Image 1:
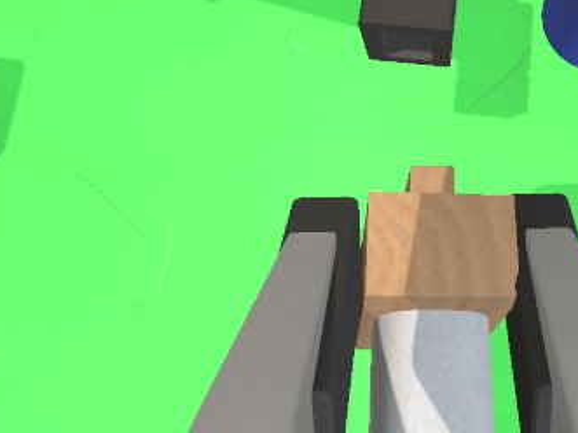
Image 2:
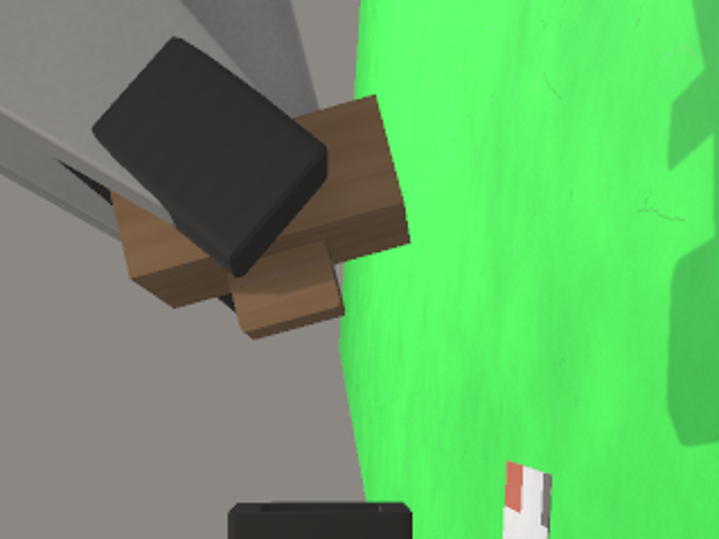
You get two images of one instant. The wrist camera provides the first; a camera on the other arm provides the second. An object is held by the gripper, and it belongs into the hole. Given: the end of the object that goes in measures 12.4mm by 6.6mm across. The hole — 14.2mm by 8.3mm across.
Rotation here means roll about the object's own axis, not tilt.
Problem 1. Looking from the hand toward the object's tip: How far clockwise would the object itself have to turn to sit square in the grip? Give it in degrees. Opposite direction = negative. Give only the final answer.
-7
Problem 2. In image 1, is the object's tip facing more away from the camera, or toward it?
away
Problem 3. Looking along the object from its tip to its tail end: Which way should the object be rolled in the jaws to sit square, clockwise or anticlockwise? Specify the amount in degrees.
clockwise, 7°
